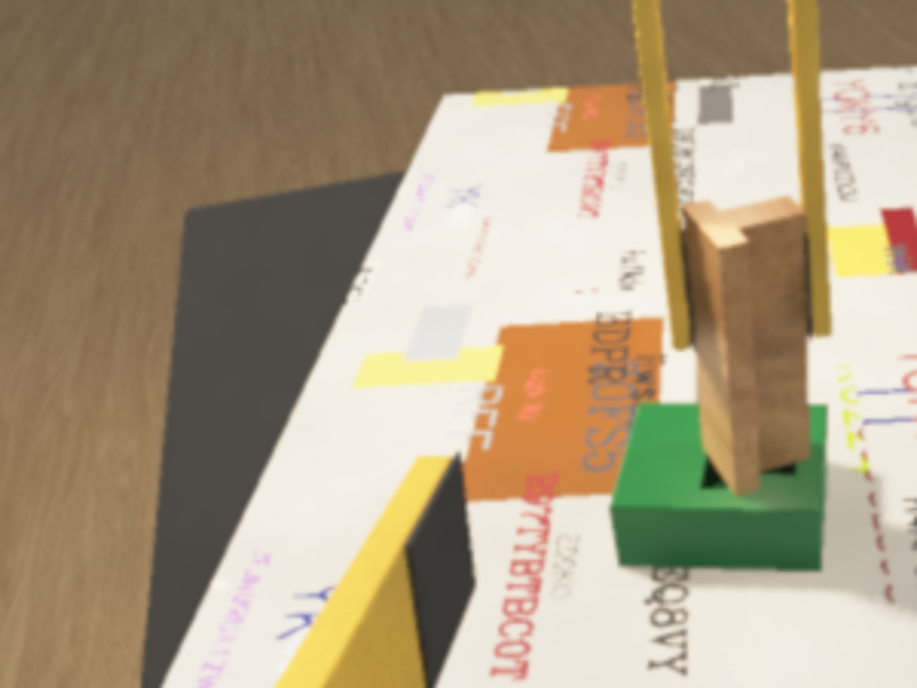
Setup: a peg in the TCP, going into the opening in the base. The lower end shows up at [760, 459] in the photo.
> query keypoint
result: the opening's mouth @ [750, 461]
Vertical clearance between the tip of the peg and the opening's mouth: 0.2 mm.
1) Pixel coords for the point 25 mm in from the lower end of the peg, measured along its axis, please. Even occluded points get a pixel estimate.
[756, 373]
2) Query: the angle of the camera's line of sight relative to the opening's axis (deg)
53
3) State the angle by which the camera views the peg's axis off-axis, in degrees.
53
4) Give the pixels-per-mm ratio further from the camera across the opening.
2.5
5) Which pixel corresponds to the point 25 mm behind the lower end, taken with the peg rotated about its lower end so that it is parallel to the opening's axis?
[756, 373]
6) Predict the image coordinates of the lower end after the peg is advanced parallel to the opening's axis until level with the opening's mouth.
[760, 459]
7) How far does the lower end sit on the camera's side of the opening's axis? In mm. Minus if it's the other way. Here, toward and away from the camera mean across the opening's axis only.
-1
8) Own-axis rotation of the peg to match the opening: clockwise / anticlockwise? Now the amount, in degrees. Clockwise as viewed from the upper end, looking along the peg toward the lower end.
28° clockwise
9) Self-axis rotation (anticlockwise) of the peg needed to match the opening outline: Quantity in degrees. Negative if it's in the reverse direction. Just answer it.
-28
